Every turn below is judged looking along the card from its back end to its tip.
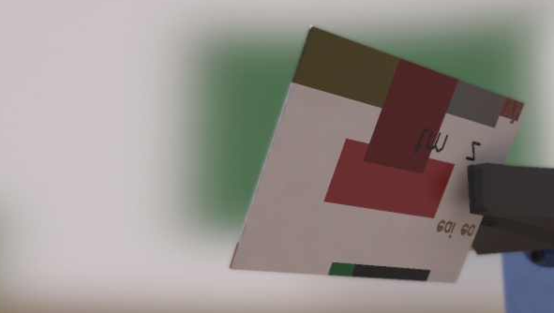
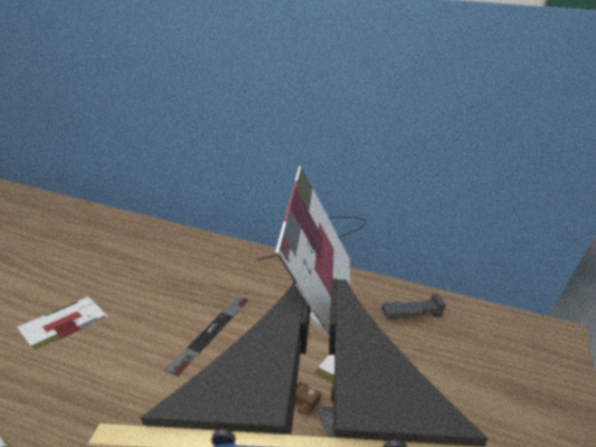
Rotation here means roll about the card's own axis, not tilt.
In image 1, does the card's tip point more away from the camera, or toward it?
toward
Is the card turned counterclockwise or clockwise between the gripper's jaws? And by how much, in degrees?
28° counterclockwise
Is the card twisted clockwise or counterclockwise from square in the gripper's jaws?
counterclockwise
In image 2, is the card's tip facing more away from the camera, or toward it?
away
